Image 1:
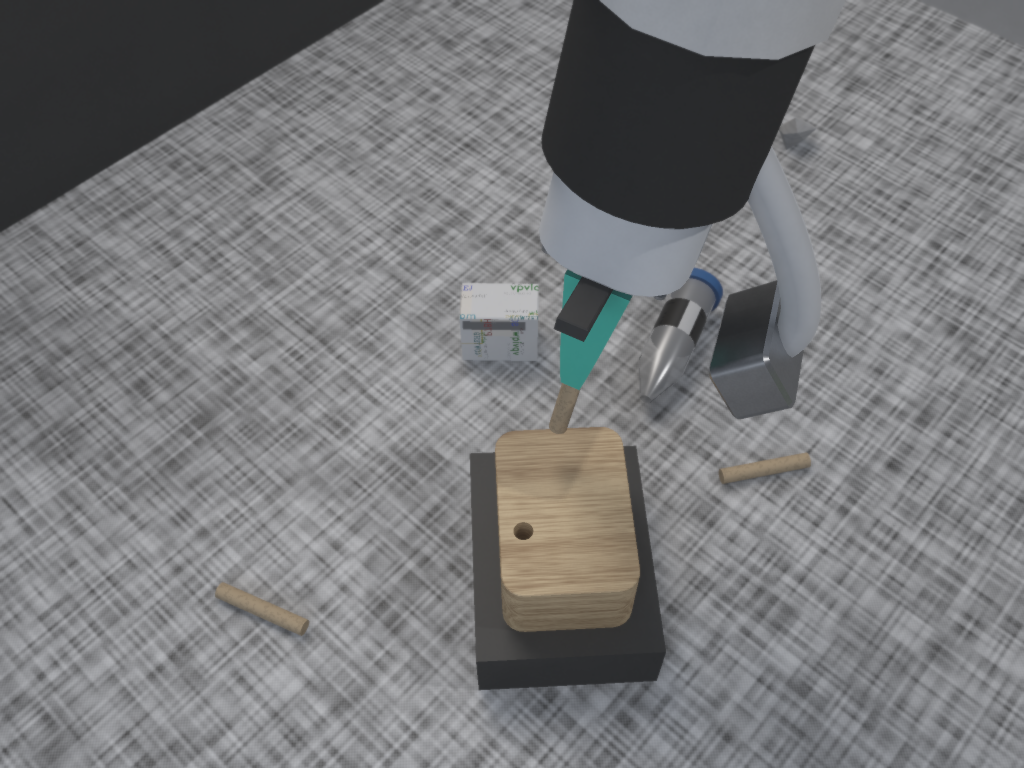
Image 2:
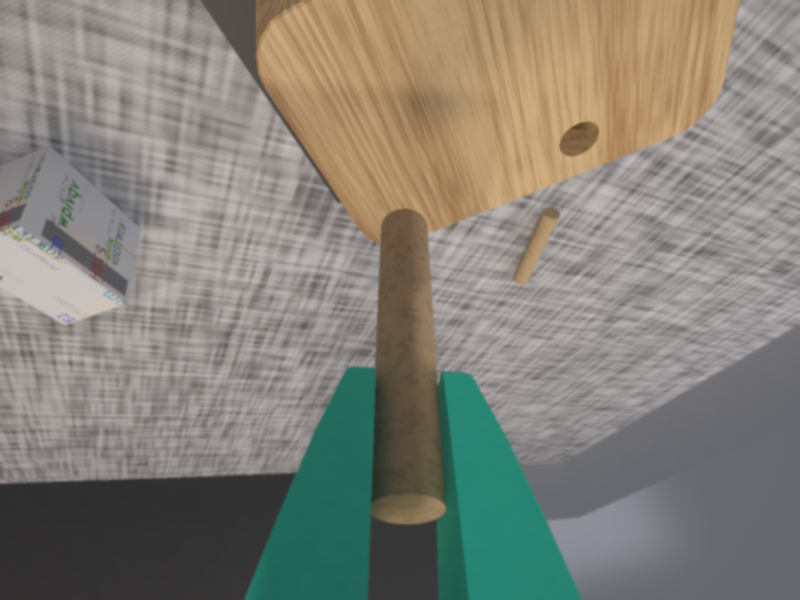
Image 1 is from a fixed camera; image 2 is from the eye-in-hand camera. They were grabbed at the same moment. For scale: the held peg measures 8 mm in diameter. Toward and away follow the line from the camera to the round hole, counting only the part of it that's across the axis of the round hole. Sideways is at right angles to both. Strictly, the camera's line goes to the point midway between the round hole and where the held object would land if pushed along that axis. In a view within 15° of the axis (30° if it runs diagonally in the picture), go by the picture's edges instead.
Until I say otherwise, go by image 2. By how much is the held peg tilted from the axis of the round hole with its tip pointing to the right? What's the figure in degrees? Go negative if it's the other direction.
+5
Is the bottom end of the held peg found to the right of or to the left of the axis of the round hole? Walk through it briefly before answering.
Tip at (404, 227), round hole at (579, 139)
Gap along the axis ≈ 21.4 mm
Pushed straight in, it lands at (384, 151)
Its miss has a component of 181.9 px to the left
Scale that way ≈ 5.11 px/mm
Offset = 181.9 / 5.11 = 35.6 mm
=> Left
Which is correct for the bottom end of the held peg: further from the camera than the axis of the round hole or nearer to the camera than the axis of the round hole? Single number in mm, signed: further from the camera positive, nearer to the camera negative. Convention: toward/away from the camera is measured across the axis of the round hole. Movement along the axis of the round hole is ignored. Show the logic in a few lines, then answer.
Image 2: tip at (404, 227), round hole at (579, 139)
Image 1: tip at (557, 427), round hole at (523, 531)
Let g be the gap along the axis, d the offset away from image 2's camera, and s the offset to the right in image 2
s ≈ -35.6 mm
In image 2 it looks -4.7 mm out along the axis: 0.71 g + 0.68 d + 0.15 s = -4.7
In image 1 it looks 14.4 mm across the axis (right is positive): -0.98 d + 0.18 s = 14.4
Solving: g = 21.2 mm, d = -21.2 mm
=> -21.2
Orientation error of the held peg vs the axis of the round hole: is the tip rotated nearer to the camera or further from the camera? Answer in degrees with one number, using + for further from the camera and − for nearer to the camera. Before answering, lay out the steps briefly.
Tip at (404, 227)
30 mm back along its center line: (405, 370)
If it were straight, that would be at (444, 383)
The difference has a component of 24.5 px nearer to the camera
At about 4.07 px/mm, that's 24.5 / 4.07 = 6.0 mm
Its rear end leans asin(6.0 / 30) = 12° that way, so its tip points further from the camera
=> +12
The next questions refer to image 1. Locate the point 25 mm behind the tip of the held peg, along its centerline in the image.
(570, 388)
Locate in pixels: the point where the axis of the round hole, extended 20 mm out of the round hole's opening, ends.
(523, 508)
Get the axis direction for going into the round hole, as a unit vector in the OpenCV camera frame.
[0.01, 0.58, 0.81]
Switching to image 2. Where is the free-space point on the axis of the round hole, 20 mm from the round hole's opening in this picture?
(621, 203)
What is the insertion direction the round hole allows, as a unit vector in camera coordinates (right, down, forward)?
[-0.18, -0.79, 0.59]
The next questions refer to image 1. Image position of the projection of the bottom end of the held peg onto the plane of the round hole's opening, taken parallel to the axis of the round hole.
(556, 453)
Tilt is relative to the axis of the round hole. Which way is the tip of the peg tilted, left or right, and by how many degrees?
Left, 10 degrees
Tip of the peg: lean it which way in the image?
Right
